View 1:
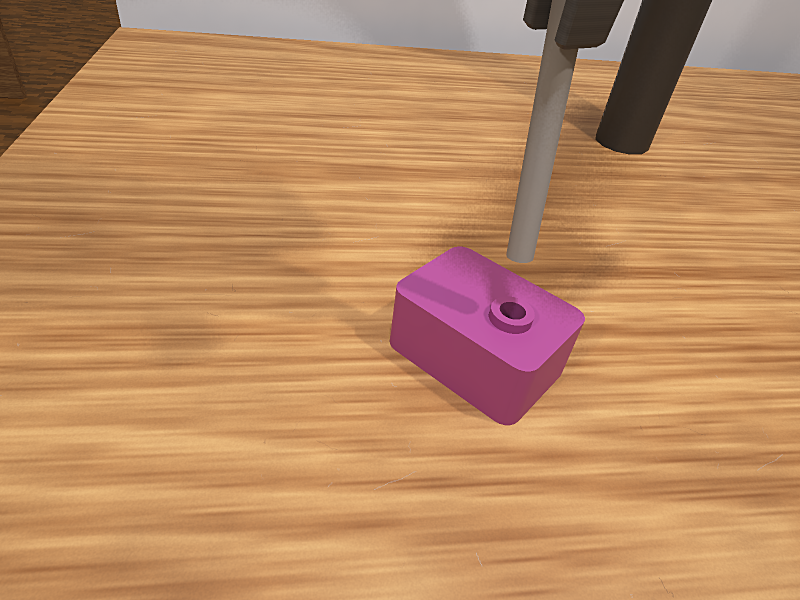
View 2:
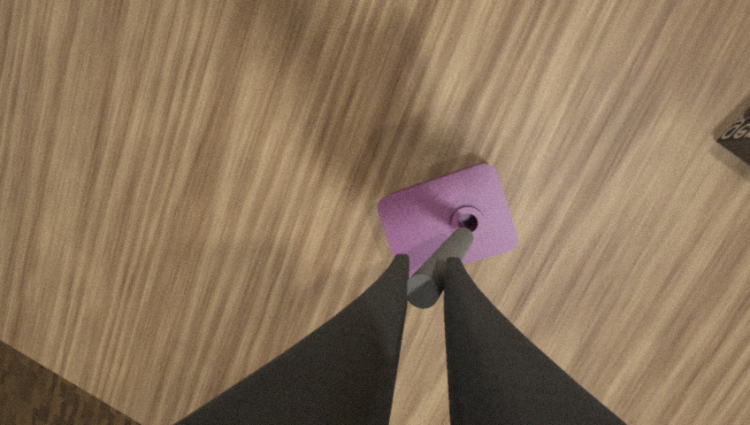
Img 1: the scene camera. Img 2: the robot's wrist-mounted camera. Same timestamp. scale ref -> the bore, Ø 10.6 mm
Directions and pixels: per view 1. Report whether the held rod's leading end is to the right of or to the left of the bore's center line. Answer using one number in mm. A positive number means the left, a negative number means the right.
3.5

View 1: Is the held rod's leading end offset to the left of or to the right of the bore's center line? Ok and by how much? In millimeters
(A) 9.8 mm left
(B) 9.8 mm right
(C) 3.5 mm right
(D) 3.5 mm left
D

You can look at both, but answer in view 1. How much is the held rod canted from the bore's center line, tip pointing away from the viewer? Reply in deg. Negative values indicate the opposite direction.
-5.2

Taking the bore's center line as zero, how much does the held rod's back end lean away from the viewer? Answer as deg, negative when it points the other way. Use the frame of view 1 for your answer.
5.2
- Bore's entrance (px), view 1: (512, 310)
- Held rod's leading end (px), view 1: (519, 256)
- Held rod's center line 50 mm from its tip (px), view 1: (547, 118)
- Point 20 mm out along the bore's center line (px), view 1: (525, 270)
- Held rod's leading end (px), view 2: (462, 237)
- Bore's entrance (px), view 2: (467, 223)
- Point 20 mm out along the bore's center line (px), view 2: (467, 230)
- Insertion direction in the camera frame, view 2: [0.22, -0.14, 0.96]
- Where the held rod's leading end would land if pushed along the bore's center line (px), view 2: (463, 228)
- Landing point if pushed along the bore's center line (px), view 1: (504, 308)

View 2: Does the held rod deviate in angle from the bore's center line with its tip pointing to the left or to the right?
Right

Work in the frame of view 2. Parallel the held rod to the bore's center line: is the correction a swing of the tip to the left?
Yes
